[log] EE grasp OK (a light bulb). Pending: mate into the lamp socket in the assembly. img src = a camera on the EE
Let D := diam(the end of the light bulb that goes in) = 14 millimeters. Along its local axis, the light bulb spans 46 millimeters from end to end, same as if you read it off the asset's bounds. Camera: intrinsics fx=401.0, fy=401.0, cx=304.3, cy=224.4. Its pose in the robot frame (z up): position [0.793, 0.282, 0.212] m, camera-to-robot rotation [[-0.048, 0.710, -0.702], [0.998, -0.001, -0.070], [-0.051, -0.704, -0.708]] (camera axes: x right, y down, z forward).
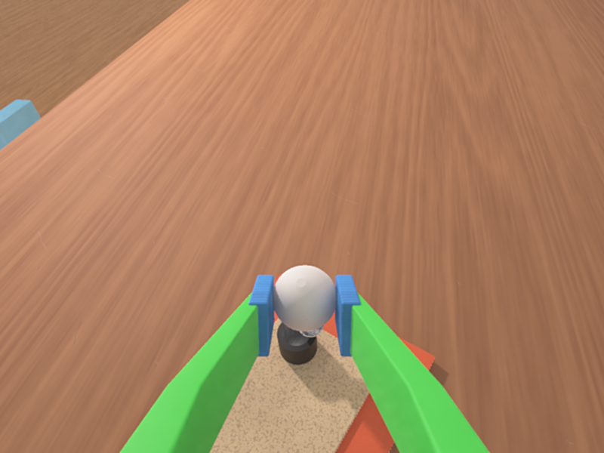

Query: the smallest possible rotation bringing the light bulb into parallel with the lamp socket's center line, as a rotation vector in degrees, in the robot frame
[-3, -8, 0]
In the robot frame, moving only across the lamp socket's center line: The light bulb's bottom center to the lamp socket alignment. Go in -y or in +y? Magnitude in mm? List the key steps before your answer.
Move right ≈ -7.8 mm, along [-0.14, 0.99, 0.00]
Move away from the camera ≈ -1.2 mm, along [-0.99, -0.14, 0.00]
y: -7.8 × 0.99 + -1.2 × -0.14 = -7.6 mm
So: -y, 7.6 mm
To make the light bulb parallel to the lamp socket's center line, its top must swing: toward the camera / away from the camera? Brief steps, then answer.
Bottom at [310, 325]
30 mm back along its center line: [305, 299]
If it were straight, that would be at [308, 291]
The difference has a component of 7.3 px toward the camera
At about 1.79 px/mm, that's 7.3 / 1.79 = 4.1 mm
Its top leans asin(4.1 / 30) = 8° that way, so its bottom points away from the camera
So: away
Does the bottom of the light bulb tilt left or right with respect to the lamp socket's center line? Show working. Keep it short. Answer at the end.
Bottom at [310, 325]
30 mm back along its center line: [305, 299]
If it were straight, that would be at [308, 291]
The difference has a component of 4.2 px left
At about 2.15 px/mm, that's 4.2 / 2.15 = 2.0 mm
Its top leans asin(2.0 / 30) = 4° that way, so its bottom points right
So: right
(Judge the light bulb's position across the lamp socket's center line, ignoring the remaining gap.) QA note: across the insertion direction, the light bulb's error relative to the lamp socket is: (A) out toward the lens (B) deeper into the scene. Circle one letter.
B
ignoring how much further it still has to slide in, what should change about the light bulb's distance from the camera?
make it closer
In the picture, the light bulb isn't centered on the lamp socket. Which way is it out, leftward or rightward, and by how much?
Rightward, 7.8 mm
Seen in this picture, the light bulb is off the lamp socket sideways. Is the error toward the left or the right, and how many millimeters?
Toward the right, 7.8 mm
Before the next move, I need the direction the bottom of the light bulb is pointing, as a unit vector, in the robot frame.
[-0.14, 0.05, -0.99]
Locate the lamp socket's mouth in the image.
[296, 332]
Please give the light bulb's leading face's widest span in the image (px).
26 px
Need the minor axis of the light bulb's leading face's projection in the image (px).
24 px
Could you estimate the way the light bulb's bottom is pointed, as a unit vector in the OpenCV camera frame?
[0.10, 0.59, 0.80]
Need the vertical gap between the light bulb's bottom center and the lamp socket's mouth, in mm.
4.2 mm
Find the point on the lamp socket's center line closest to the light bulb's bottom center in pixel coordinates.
[296, 328]
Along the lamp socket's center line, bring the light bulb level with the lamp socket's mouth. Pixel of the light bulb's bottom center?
[311, 329]
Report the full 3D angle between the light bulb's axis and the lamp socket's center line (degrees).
9 degrees
